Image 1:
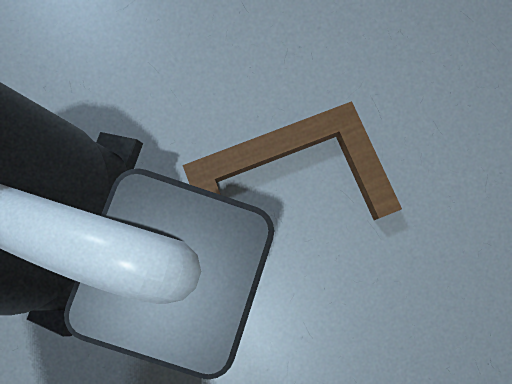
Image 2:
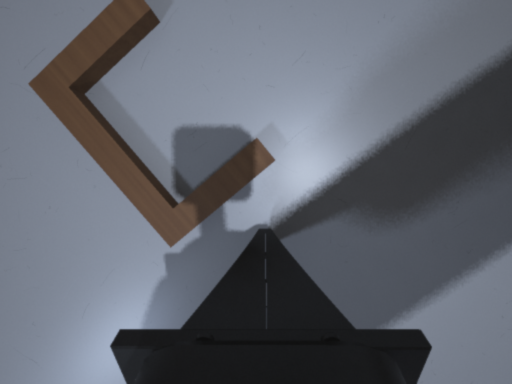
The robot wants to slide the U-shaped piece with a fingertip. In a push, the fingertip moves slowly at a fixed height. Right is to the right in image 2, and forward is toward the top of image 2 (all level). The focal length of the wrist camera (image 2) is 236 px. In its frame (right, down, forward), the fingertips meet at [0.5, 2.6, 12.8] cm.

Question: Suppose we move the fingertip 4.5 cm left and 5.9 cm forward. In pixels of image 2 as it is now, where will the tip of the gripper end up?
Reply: [180, 129]

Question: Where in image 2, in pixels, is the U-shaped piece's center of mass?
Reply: [142, 136]

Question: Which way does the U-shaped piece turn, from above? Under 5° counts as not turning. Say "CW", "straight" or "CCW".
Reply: CCW
